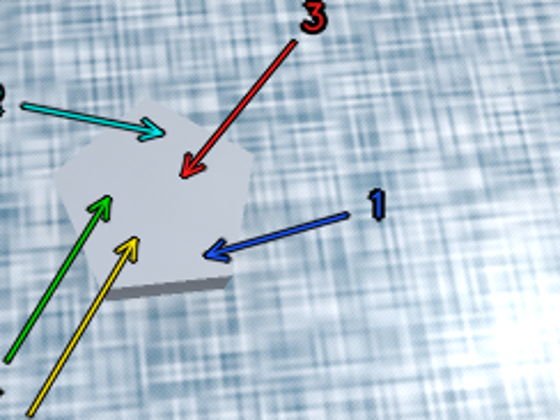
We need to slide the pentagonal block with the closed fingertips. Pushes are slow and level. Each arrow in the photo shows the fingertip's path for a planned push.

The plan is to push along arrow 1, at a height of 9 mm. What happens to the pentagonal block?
It slides, and turns clockwise by about 10° (seen from above).
